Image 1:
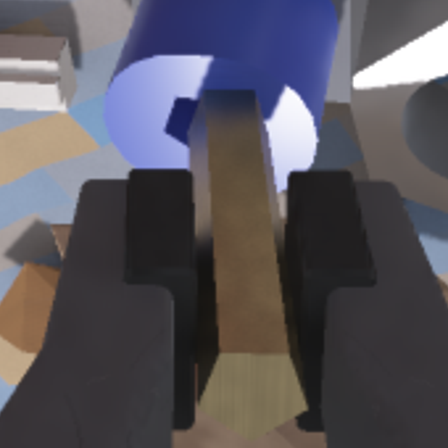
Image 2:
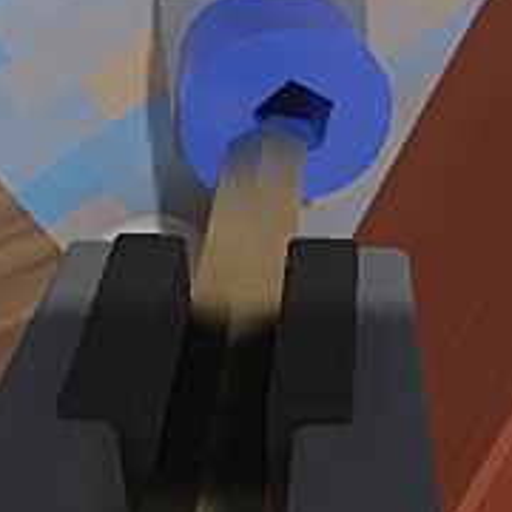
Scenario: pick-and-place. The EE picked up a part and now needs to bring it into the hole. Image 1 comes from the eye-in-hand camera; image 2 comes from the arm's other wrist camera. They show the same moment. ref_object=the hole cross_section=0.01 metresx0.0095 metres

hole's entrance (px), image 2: [293, 119]

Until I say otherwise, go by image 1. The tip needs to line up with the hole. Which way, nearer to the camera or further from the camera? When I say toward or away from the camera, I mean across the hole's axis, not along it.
further
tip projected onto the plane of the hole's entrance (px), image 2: [266, 146]
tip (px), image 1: [228, 121]
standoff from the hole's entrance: 1.8 mm
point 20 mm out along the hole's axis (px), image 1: [166, 254]
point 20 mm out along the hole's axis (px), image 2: [320, 197]

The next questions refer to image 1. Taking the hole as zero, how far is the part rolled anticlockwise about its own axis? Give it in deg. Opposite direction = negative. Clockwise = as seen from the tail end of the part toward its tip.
-3

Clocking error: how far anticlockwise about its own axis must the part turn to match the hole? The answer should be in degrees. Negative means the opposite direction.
+3
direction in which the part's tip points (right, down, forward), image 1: [0.00, -0.32, 0.95]
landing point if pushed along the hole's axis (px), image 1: [231, 110]
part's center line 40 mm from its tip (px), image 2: [211, 483]

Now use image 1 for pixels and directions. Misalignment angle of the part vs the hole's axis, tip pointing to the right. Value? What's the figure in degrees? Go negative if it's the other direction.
-9

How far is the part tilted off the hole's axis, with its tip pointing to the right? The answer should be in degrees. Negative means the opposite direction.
-9
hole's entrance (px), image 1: [203, 126]

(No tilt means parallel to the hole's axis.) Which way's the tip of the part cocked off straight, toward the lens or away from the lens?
Away

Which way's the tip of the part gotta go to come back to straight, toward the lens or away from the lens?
Toward
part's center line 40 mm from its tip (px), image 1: [248, 337]
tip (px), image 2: [268, 153]
